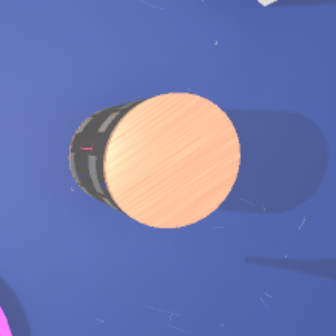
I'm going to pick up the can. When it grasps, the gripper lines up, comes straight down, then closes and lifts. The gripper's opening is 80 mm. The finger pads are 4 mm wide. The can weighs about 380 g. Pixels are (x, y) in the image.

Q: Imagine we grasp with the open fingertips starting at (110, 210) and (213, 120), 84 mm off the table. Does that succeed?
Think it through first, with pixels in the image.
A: Way in: clear.
The fingers overlap it by 26 mm from their tips.
Width at the pads: 72 mm
Once gripped, the pads press on it about 5° from head-on.
Weight: about 380 g
Center of mass: (139, 158), 5 mm horizontally from the middle of where it's gripped
The pads can hold that.
Answer: Yes.
